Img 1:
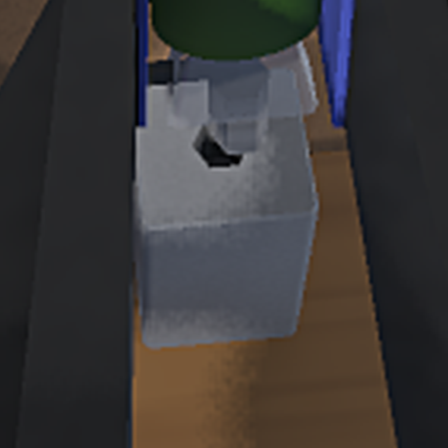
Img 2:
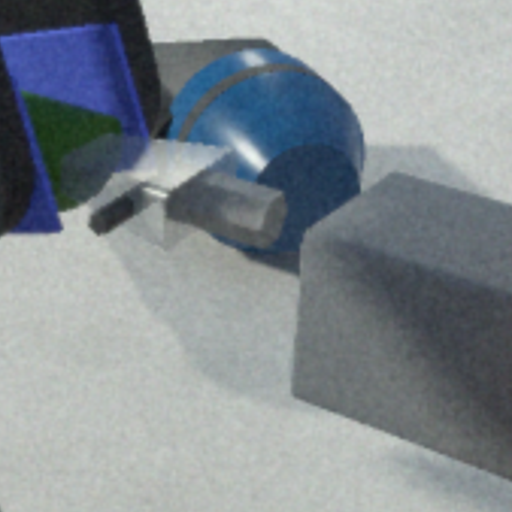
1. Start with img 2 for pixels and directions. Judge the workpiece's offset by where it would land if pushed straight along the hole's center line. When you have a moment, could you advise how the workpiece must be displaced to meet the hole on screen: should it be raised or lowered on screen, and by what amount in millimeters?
Lowered, 3.4 mm

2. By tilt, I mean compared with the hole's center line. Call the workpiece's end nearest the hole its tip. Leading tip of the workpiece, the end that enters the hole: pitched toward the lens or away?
Away
